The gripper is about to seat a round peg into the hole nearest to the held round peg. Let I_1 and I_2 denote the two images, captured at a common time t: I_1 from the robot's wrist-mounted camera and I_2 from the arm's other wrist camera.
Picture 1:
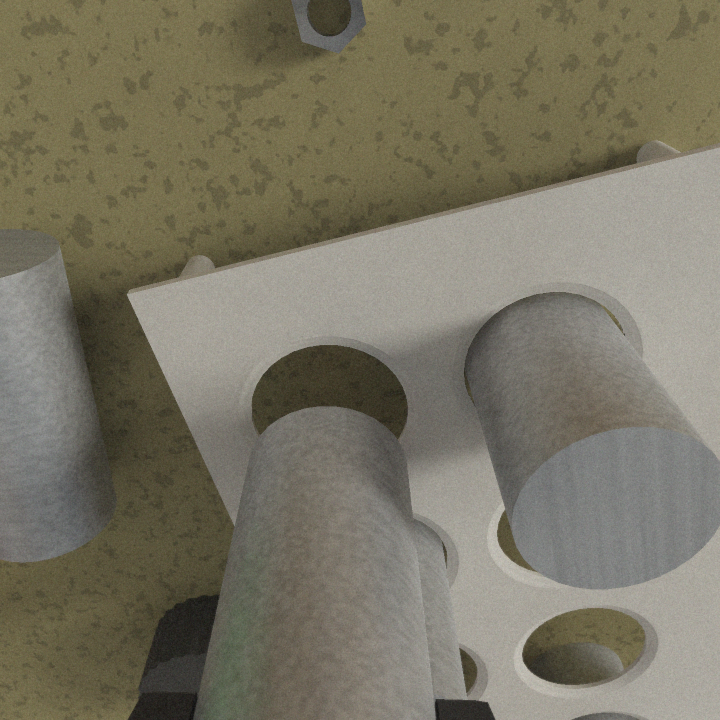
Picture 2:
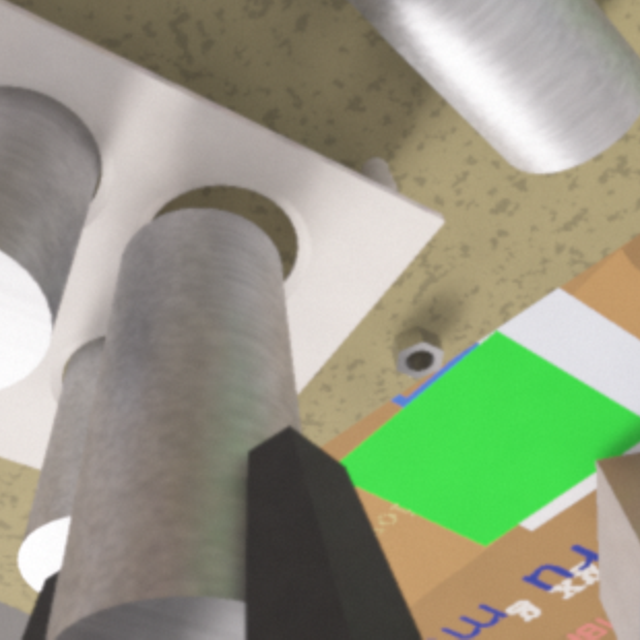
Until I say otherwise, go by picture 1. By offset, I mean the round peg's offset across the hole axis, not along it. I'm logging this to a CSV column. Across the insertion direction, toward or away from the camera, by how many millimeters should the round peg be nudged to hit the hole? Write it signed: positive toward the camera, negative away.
4
